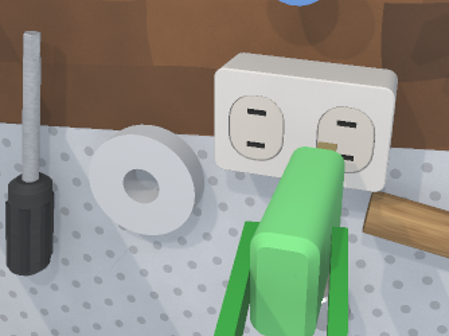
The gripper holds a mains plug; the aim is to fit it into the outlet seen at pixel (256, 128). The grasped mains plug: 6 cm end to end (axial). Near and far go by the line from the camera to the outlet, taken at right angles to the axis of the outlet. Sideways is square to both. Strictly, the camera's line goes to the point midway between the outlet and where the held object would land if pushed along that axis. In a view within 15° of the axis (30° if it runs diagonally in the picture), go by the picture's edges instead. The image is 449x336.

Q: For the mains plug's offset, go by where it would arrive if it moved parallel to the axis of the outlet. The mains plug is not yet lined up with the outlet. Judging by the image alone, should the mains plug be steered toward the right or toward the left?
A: Toward the left
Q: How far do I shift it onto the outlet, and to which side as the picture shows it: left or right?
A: 26.8 mm to the left
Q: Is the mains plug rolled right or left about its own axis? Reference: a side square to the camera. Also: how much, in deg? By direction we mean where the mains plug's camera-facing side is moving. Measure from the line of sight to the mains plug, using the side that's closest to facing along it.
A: 13° left
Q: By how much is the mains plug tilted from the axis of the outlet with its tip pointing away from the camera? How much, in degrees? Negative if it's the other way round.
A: -3
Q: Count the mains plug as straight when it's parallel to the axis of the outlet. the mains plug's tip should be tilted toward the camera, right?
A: no
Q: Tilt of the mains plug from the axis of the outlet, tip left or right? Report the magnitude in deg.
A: 1° left
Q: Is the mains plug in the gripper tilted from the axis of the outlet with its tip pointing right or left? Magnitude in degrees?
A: 1° left
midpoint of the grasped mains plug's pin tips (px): x=327, y=160
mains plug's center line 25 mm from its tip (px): x=311, y=205
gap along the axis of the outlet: 8.3 mm
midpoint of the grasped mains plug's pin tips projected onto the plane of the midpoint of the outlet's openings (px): x=331, y=149
